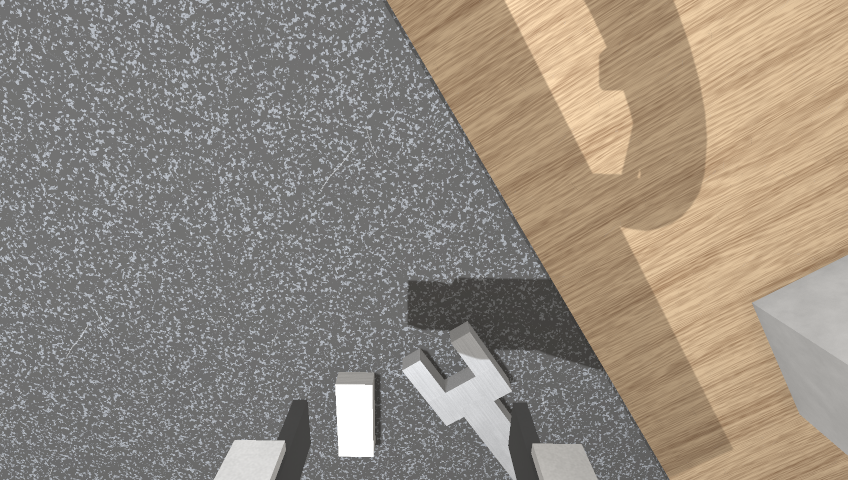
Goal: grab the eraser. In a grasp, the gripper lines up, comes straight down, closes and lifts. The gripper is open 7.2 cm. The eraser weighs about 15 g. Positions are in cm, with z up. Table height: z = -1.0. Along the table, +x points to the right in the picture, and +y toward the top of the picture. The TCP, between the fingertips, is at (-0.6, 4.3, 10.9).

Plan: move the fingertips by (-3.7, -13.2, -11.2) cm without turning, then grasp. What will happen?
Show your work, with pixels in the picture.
Open fingertips: (310, 456) and (413, 457)
Their height above the table: 0.7 cm
Way in: clear.
The fingers overlap it by 0.6 cm from their tips.
Width at the pads: 2.3 cm
Once gripped, the pads press on it head-on.
Weight: about 15 g
Center of mass: (356, 414), 2.9 cm horizontally from the middle of where it's gripped
The pads can hold that.
Answer: It's held firmly, and lifts cleanly.
